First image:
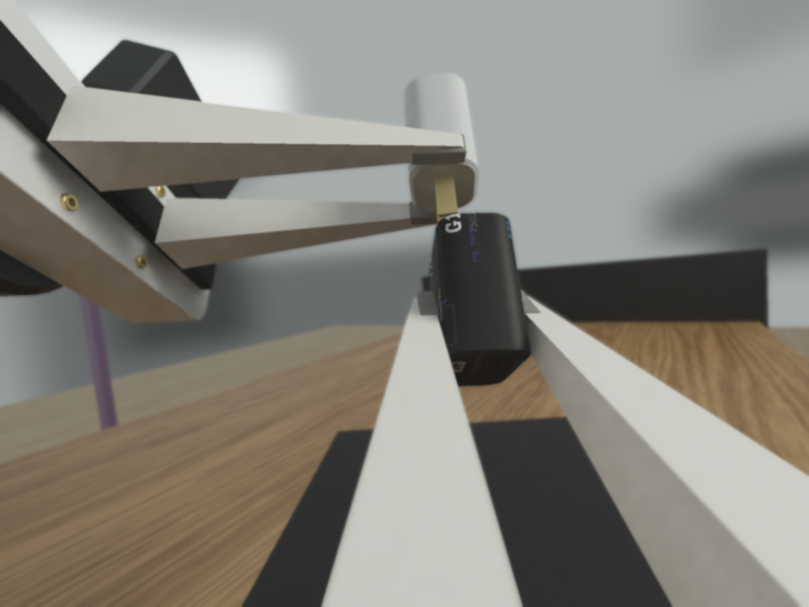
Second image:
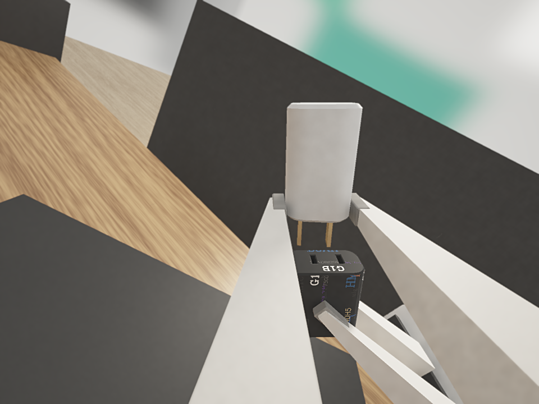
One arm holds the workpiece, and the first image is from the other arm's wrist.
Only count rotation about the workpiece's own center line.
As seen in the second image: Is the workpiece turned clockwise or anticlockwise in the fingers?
clockwise
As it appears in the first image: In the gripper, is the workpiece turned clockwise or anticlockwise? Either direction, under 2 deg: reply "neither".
anticlockwise
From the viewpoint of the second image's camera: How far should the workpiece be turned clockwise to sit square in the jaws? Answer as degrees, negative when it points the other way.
-7
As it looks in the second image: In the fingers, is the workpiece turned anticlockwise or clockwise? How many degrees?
clockwise, 7 deg
